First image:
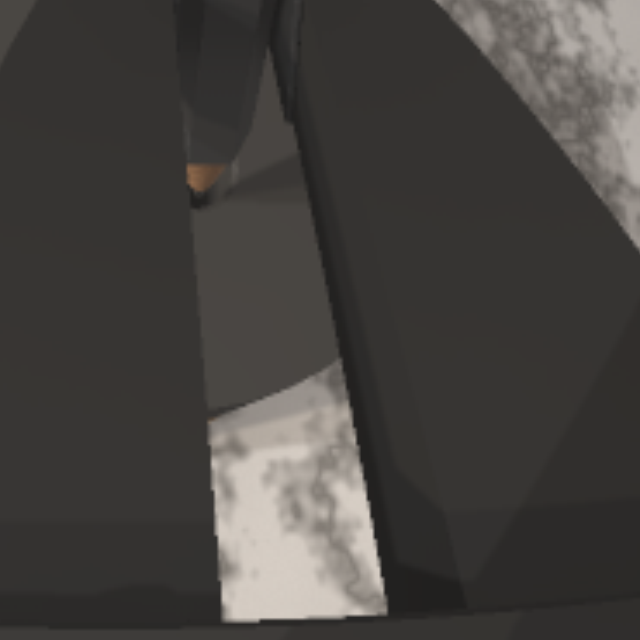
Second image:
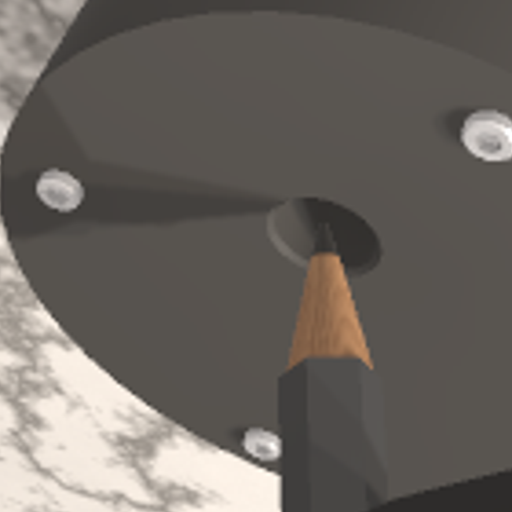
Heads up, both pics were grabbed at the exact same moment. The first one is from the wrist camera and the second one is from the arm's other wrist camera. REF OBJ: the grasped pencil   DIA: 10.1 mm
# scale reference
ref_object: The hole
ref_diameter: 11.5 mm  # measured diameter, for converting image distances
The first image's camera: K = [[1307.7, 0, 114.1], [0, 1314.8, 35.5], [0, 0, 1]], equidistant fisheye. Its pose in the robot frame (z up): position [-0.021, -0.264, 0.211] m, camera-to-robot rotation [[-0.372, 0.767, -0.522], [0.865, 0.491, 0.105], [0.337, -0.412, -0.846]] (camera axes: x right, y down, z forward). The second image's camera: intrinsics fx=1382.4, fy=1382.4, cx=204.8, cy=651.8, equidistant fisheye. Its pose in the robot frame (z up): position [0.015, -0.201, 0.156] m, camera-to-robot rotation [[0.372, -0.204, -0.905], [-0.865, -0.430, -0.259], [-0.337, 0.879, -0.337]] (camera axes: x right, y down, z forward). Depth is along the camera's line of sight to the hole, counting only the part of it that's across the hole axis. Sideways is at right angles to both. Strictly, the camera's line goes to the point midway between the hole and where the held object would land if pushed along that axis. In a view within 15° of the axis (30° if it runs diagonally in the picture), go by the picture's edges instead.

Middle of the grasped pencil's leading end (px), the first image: [198, 194]
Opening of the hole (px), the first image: [192, 163]
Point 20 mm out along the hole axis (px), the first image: [259, 106]
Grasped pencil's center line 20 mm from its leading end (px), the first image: [208, 121]
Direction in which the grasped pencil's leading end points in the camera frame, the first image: [0.00, 0.51, 0.86]
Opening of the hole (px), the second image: [323, 238]
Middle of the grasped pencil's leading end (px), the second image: [323, 225]
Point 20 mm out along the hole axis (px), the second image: [263, 387]
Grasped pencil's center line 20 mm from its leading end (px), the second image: [330, 398]
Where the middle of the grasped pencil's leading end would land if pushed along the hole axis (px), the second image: [329, 210]
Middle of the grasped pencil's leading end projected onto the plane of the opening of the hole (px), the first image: [191, 199]

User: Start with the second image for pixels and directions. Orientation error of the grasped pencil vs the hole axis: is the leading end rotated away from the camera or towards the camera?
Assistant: Towards

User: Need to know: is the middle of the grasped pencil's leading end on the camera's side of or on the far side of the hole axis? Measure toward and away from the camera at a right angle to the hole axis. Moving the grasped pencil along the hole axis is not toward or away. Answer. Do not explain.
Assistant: Camera's side

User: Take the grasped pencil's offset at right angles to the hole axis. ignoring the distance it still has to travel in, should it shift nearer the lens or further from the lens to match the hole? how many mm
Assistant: further from the lens, 4.8 mm

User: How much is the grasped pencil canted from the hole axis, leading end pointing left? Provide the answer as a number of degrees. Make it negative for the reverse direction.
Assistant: 20

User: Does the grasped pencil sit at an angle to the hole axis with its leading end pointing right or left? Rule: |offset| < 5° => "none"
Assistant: Left
